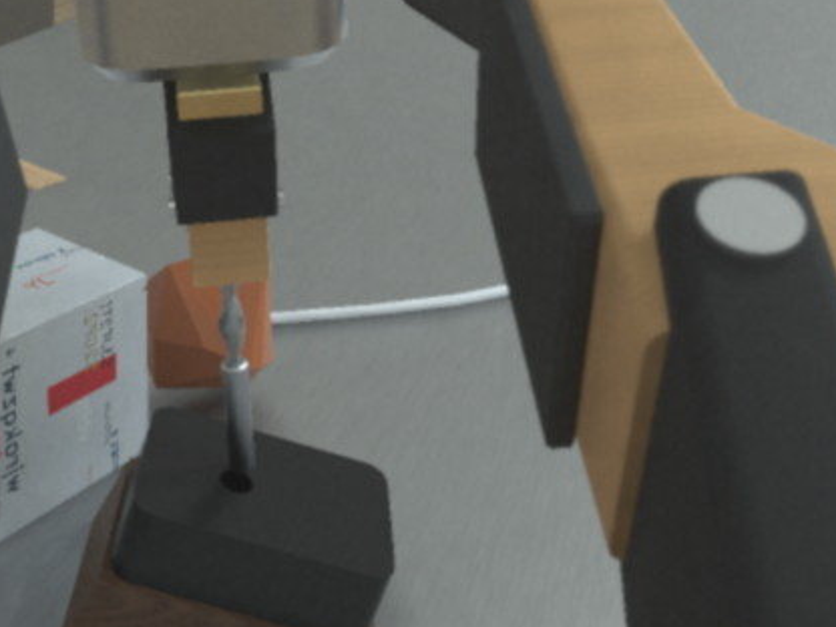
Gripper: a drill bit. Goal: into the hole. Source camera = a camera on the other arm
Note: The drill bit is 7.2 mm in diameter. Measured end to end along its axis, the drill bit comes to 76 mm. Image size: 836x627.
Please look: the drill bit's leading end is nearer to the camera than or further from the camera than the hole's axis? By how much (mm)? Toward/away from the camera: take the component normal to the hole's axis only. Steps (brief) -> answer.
Leading end at (242, 466), hole at (236, 481)
Gap along the axis ≈ 1.2 mm
Pushed straight in, it lands at (241, 470)
Its miss has a component of 12.1 px further from the camera
Scale that way ≈ 2.21 px/mm
Offset = 12.1 / 2.21 = 5.5 mm
Answer: 5.5 mm further
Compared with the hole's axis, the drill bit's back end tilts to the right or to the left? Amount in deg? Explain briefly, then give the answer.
Leading end at (242, 466)
50 mm back along its center line: (230, 310)
If it were straight, that would be at (298, 311)
The difference has a component of 63.9 px to the left
At about 3.76 px/mm, that's 63.9 / 3.76 = 17.0 mm
Its back end leans asin(17.0 / 50) = 20° that way, so its leading end points to the right
Answer: 20 degrees left
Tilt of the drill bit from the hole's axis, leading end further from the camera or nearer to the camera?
Further
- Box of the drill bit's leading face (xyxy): [232, 460, 252, 474]
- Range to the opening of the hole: 33.9 cm
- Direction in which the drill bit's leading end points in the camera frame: [0.04, 0.95, 0.32]
